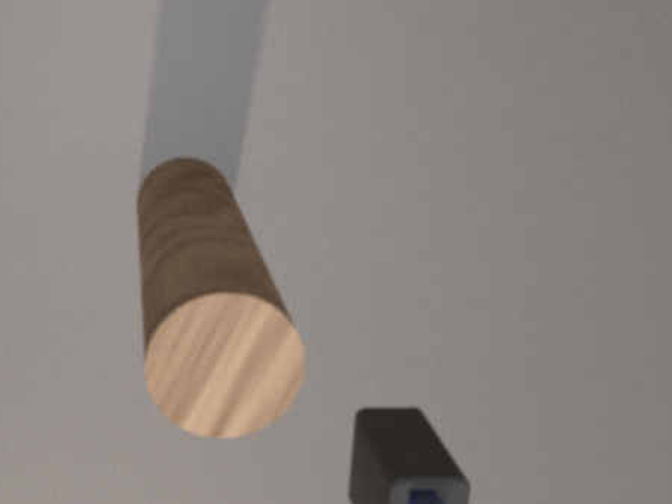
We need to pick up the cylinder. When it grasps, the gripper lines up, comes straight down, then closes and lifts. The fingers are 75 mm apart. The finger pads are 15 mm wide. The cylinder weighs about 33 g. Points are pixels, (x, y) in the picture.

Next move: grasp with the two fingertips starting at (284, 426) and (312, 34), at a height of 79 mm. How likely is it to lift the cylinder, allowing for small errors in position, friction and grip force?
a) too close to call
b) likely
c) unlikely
c
